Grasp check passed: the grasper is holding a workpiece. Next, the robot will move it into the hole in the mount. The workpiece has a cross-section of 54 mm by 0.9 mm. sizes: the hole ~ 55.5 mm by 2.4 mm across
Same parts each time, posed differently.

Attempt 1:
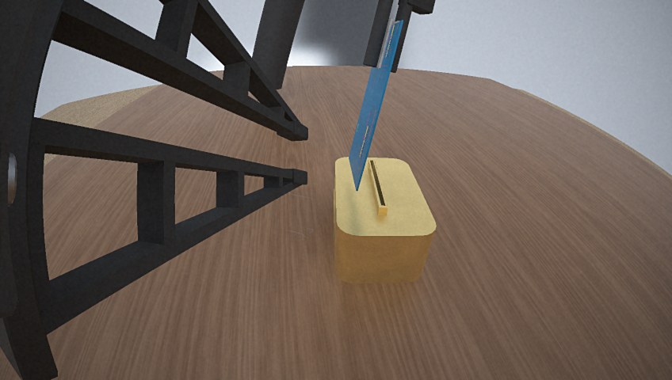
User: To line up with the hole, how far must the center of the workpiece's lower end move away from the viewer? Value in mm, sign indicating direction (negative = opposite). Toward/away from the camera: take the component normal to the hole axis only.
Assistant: 7.4

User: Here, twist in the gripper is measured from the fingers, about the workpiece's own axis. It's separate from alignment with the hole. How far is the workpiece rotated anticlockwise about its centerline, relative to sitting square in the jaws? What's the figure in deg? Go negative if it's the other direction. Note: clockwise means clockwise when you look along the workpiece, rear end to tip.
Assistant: -16.6

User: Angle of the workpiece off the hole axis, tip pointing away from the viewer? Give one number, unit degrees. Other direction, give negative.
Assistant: -9.3
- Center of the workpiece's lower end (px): [352, 172]
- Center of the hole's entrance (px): [376, 180]
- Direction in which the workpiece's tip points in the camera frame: [-0.22, 0.89, 0.39]

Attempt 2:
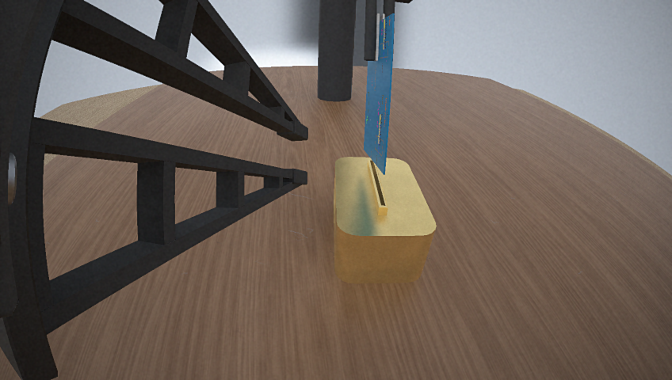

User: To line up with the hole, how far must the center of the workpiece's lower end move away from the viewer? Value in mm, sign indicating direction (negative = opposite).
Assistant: -7.7

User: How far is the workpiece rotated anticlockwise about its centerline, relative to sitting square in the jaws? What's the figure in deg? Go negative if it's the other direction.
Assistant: 5.6

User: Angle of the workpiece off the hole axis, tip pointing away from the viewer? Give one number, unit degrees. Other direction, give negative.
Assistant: -9.2
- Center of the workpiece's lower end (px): [372, 160]
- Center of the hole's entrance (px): [376, 180]
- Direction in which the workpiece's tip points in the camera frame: [-0.03, 0.92, 0.38]
